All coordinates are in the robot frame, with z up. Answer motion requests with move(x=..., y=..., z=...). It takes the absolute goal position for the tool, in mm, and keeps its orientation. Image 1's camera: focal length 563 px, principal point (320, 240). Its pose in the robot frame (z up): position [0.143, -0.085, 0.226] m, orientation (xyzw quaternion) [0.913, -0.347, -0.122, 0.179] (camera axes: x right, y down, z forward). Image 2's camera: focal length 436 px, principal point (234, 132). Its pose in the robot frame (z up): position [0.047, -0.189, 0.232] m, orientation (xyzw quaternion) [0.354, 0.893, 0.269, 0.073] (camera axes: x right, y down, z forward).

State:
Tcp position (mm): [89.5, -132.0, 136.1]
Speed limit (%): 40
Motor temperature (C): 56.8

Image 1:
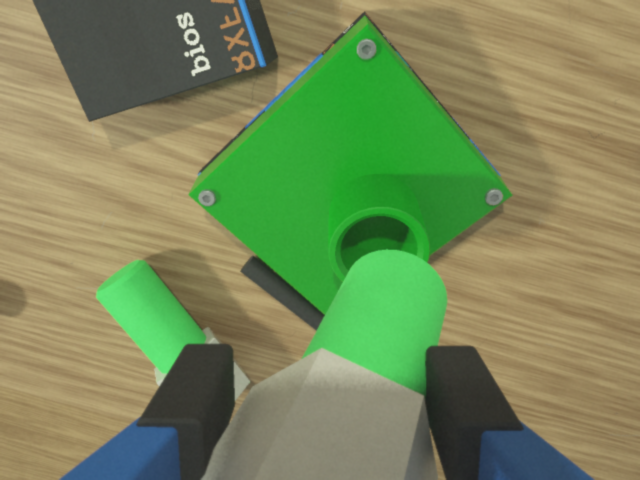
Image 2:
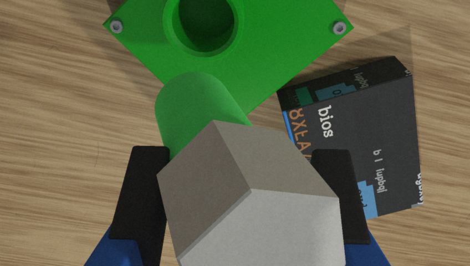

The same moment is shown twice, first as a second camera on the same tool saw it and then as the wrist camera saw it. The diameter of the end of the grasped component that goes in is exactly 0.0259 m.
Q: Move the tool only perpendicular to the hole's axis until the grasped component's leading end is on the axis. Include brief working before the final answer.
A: Now at [89.5, -132.0, 136.1]
Move by [-11.7, -12.5, -1.5]
x: 89.5 - 11.7 = 77.8
y: -132.0 - 12.5 = -144.5
z: 136.1 - 1.5 = 134.6
Answer: move(x=77.8, y=-144.5, z=134.6)

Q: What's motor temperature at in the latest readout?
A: 56.8 C

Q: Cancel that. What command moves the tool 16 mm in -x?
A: move(x=73.5, y=-132.0, z=136.1)
